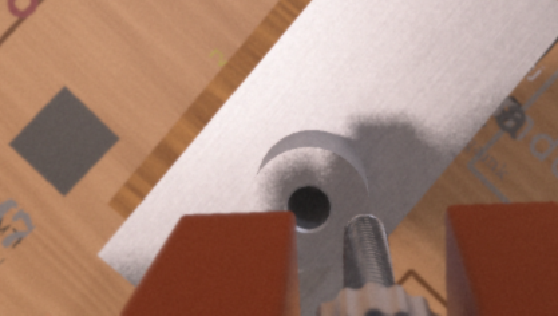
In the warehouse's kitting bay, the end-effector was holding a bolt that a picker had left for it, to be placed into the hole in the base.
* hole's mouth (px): [308, 208]
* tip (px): [364, 235]
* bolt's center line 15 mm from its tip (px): [369, 290]
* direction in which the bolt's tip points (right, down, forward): [-0.01, -0.01, 1.00]
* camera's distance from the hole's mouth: 10.9 cm
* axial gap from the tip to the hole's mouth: 20.7 mm
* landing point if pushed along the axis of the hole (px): [360, 185]
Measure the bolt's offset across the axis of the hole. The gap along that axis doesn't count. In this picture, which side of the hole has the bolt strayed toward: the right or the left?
It has strayed toward the right.
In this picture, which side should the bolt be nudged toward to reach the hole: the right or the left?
It should be nudged toward the left.
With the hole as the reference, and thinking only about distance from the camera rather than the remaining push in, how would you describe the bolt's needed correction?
Further from the camera
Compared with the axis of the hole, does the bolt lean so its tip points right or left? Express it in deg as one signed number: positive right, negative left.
0
